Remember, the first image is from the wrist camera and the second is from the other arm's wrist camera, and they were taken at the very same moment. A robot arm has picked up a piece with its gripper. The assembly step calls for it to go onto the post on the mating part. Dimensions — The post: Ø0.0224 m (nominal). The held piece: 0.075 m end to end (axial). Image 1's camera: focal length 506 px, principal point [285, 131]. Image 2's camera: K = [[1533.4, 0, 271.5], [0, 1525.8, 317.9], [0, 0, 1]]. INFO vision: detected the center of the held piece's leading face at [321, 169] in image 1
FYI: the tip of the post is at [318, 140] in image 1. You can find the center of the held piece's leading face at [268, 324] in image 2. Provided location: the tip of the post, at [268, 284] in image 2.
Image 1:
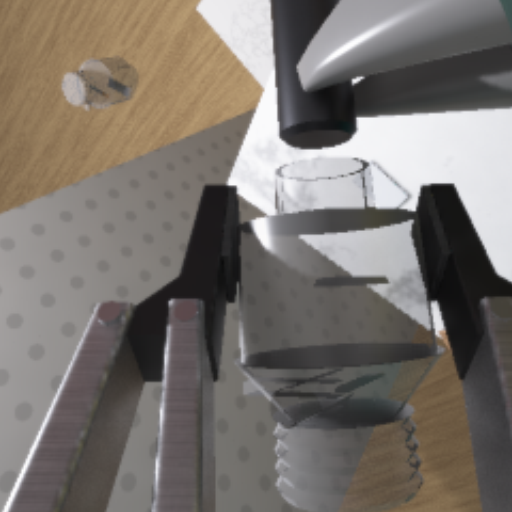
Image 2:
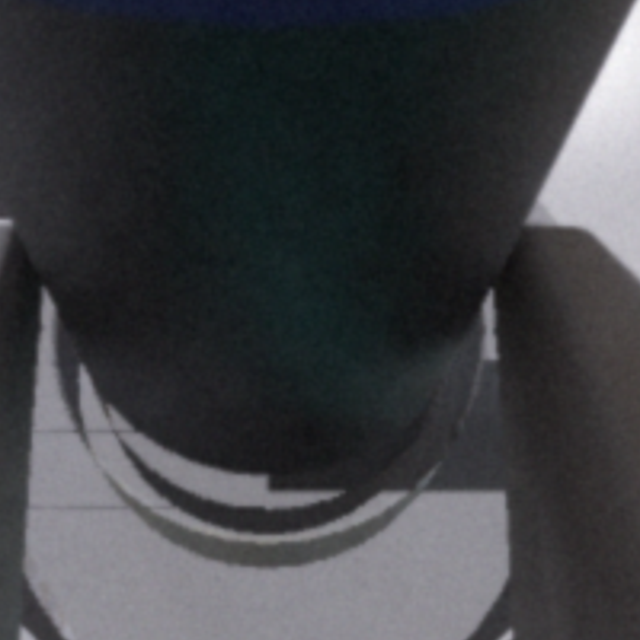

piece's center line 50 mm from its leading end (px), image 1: [339, 367]
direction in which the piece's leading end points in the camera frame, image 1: [-0.06, -0.95, 0.31]
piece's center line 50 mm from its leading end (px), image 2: [267, 463]
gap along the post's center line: 0.85 cm
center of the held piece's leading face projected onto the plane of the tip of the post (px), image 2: [268, 285]
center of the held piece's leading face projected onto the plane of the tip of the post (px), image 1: [319, 140]
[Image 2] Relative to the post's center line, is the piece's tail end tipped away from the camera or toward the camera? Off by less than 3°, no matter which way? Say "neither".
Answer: neither
